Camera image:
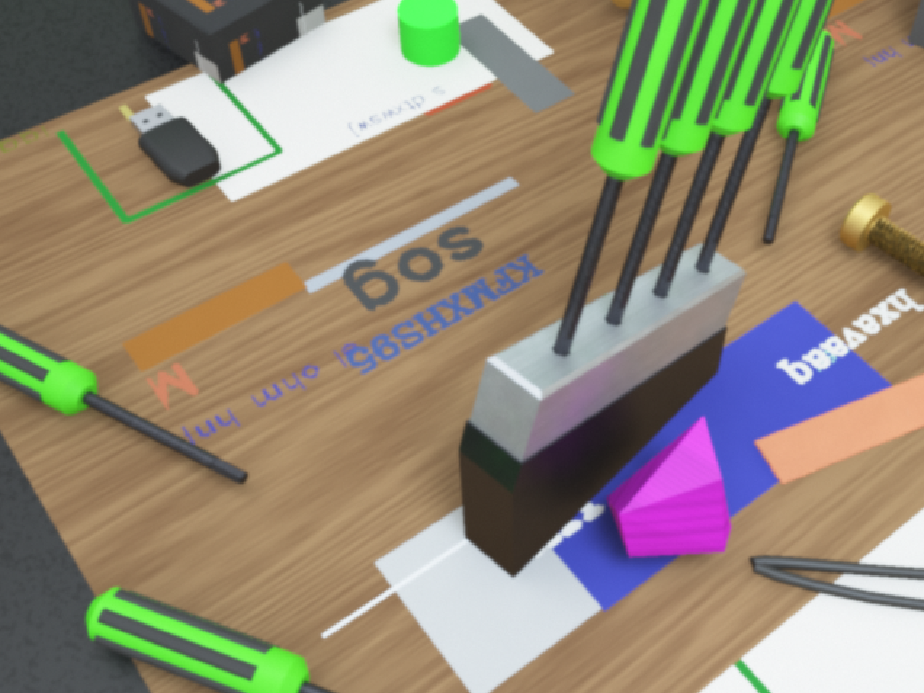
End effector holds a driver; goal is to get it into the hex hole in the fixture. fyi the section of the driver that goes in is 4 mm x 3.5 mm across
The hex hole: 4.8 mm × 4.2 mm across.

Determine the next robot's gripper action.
It's lined up and straight, so guide it straight in.
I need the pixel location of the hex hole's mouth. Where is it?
x=702, y=268
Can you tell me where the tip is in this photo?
x=701, y=268
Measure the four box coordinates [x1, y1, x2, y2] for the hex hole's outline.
[694, 263, 710, 273]
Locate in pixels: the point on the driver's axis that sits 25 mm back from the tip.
x=730, y=191
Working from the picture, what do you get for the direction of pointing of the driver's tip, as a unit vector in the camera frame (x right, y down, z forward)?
[-0.25, 0.80, 0.55]
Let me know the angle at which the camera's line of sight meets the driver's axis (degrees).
59
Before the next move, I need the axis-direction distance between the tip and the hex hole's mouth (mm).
0.2
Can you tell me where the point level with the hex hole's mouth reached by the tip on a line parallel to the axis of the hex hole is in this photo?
x=701, y=268
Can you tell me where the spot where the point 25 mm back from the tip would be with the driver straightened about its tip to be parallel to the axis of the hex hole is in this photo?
x=731, y=191
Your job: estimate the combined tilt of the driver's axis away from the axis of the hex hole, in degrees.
1
